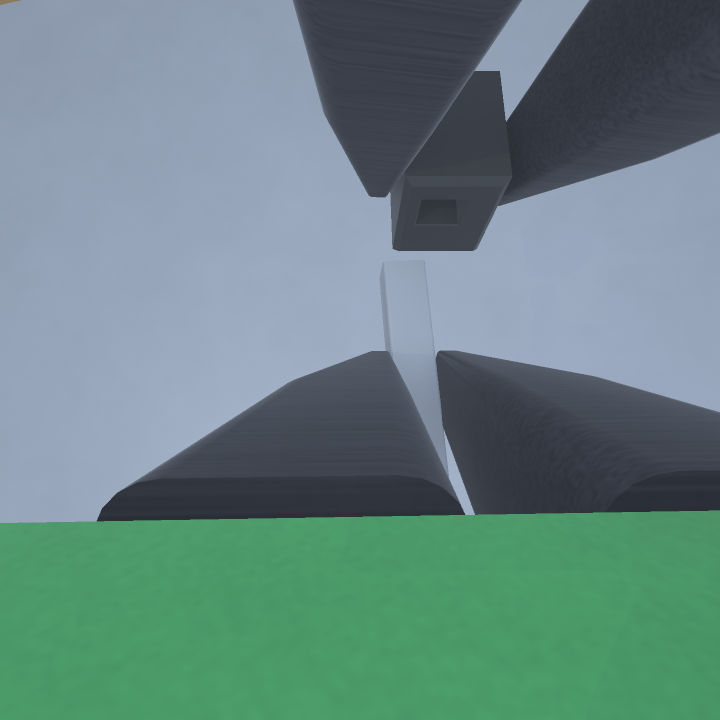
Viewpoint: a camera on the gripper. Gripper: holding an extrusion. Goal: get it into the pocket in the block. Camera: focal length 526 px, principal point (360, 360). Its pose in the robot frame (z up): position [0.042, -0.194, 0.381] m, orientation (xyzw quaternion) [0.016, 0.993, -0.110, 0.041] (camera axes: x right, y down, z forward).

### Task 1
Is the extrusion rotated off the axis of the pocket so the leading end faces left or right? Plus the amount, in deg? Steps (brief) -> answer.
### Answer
Leading end at (401, 270)
30 mm back along its center line: (413, 389)
If it were straight, that would be at (406, 389)
The difference has a component of 6.5 px right
At about 4.41 px/mm, that's 6.5 / 4.41 = 1.5 mm
Its back end leans asin(1.5 / 30) = 3° that way, so its leading end points left
So: Left, 3°
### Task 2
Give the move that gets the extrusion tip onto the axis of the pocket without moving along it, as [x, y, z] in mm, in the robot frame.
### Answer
[-9.7, -0.5, 6.8]
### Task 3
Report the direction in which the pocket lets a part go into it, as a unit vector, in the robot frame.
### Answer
[0.00, -1.00, -0.07]
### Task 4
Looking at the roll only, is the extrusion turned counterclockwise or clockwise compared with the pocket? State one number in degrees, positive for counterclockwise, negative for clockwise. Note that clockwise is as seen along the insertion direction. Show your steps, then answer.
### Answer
Across its leading end, its midline runs from (380, 270) to (421, 269)
Matched to the pocket, that would run from (380, 271) to (421, 269)
So it's rolled about 2° clockwise
So: -2
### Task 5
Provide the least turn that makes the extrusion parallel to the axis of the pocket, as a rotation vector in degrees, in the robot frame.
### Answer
[0, 0, -3]
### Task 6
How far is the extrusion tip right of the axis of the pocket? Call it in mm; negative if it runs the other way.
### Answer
-10.1
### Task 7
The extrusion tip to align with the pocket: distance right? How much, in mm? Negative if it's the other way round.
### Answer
10.1
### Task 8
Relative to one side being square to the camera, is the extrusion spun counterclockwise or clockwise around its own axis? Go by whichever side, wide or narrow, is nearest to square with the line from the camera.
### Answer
Clockwise
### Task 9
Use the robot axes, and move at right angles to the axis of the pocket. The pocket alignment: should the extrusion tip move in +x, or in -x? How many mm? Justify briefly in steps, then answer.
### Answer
Move right ≈ 10.1 mm, along [-1.00, 0.00, 0.05]
Move away from the camera ≈ -6.3 mm, along [-0.05, 0.07, -1.00]
x: 10.1 × -1.0 + -6.3 × -0.05 = -9.8 mm
So: -x, 9.8 mm
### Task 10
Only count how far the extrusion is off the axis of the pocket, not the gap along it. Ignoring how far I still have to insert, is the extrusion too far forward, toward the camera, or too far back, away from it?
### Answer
It's too far back.
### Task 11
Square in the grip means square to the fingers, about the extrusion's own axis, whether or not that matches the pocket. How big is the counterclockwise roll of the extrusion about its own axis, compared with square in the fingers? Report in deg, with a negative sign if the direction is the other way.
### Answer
-2
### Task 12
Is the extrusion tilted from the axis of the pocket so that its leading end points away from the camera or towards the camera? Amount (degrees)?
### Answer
Towards, 1°
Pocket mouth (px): (440, 213)
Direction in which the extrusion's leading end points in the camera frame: [-0.07, -0.96, 0.29]
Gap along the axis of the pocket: 10.8 mm
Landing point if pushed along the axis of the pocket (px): (399, 230)
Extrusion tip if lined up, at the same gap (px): (443, 254)
